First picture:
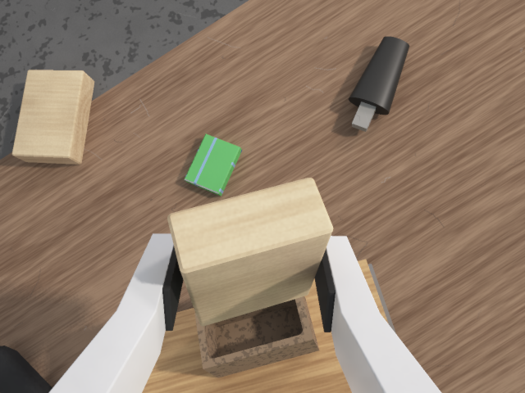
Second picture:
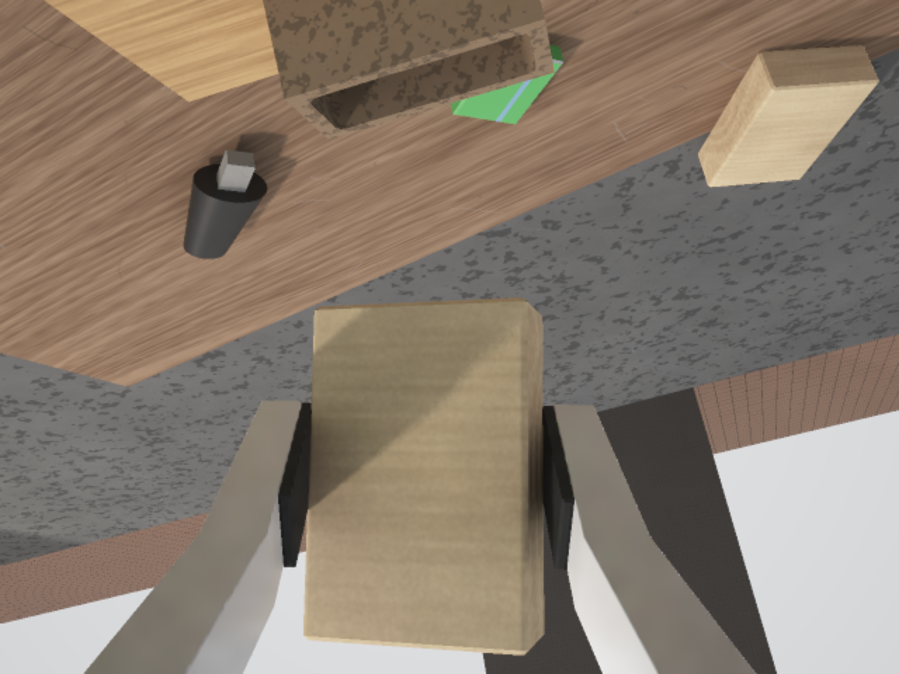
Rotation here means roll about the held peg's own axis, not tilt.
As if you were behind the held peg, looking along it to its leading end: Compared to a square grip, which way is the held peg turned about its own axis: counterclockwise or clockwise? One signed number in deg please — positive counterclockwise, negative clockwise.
17
